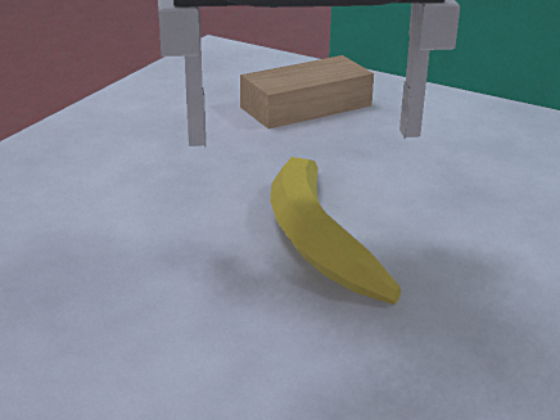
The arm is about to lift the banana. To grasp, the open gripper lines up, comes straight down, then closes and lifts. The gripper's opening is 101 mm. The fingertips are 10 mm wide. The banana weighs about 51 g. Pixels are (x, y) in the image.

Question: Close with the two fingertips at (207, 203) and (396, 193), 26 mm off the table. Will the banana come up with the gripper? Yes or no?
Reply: No
